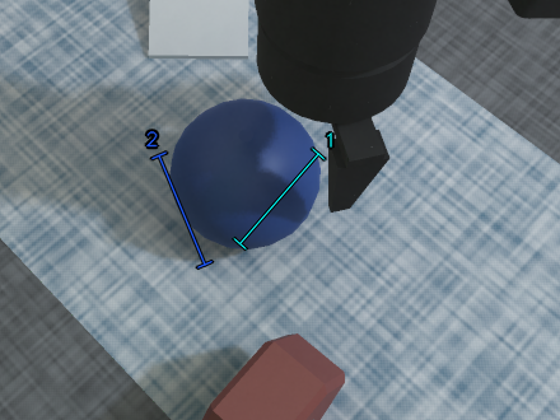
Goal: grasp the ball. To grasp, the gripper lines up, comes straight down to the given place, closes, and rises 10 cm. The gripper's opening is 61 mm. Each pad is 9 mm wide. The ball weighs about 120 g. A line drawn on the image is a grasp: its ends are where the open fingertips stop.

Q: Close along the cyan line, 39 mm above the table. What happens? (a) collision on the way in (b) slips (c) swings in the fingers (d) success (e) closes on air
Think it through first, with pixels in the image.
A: Open fingertips: (240, 243) and (318, 154)
Way in: a finger hits the ball at (312, 140).
Answer: a
